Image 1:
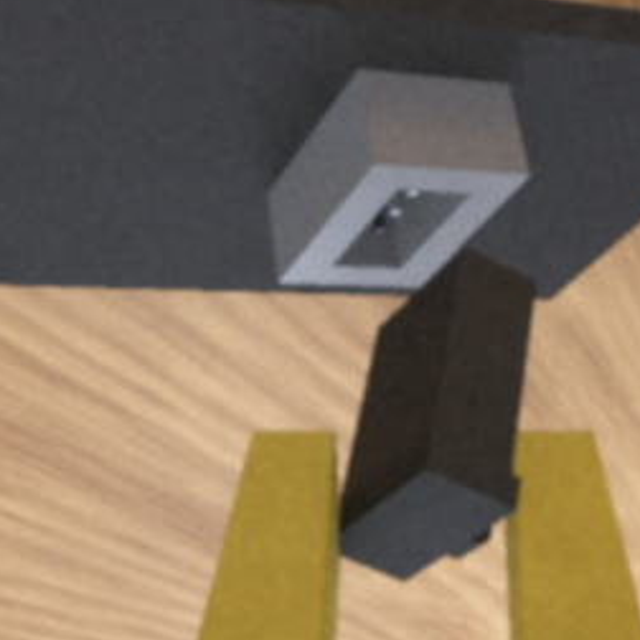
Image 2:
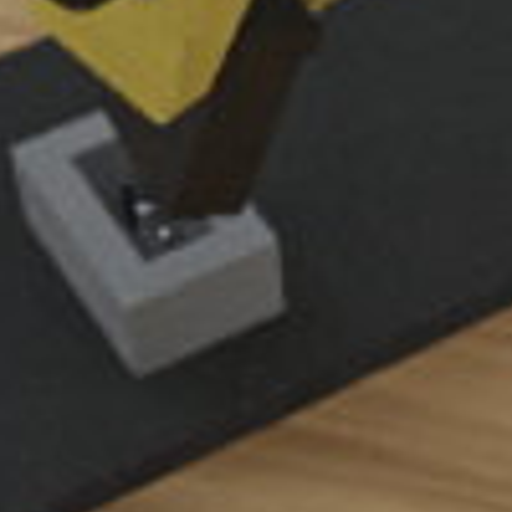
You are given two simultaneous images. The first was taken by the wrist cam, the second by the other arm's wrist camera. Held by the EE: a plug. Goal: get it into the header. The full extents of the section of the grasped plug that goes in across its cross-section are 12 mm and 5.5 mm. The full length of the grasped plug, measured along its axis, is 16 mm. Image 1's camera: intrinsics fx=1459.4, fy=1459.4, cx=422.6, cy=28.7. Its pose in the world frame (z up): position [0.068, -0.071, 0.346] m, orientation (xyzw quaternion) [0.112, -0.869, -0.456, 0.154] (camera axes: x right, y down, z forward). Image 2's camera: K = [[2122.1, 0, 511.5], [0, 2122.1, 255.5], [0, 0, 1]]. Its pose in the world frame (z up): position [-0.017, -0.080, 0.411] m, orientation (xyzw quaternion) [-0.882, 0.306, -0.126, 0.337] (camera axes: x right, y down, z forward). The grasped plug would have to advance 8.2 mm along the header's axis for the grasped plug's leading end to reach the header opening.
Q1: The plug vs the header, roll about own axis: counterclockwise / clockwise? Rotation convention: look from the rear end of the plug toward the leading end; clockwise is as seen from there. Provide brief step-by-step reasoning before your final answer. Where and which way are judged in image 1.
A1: Across its leading end, its midline runs from (419, 285) to (490, 318)
Matched to the header, that would run from (418, 286) to (491, 316)
So it's rolled about 4° clockwise
=> Clockwise
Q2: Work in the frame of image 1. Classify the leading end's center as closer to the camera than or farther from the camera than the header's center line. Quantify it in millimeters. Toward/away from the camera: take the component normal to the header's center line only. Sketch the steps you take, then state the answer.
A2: Image 1: leading end at (455, 301), header at (399, 231)
Image 2: leading end at (168, 163), header at (141, 193)
Let g be the gap along the axis, d the offset away from image 1's camera, and s the offset to the right in image 1
s ≈ 3.0 mm
In image 1 it looks 5.3 mm out along the axis: 0.91 g + 0.42 d - 0.01 s = 5.3
In image 2 it looks 2.1 mm across the axis (right is positive): -0.76 d - 0.65 s = 2.1
Solving: g = 8.3 mm, d = -5.3 mm
=> 5.3 mm closer
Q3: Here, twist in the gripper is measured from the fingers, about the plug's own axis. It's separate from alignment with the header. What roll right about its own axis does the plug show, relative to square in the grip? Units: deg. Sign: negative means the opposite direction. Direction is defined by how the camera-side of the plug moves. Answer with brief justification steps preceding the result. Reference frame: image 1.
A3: Across its leading end, its midline runs from (419, 285) to (490, 318)
Square in the fingers, that would run from (414, 296) to (496, 307)
So it's rolled about 29° right
=> 29
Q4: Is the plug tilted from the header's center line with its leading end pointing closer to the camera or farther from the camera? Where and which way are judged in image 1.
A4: Farther
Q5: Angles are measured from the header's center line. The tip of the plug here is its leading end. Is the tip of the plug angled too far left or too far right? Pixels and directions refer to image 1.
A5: Too far right
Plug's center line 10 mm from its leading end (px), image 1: (431, 435)
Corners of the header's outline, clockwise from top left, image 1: (397, 188), (472, 193), (400, 269), (330, 266)
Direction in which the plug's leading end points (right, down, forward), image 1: [0.16, -0.70, 0.70]
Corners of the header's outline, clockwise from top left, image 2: (67, 157), (139, 127), (218, 230), (144, 263)
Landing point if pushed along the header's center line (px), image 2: (180, 245)
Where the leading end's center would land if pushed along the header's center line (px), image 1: (434, 192)
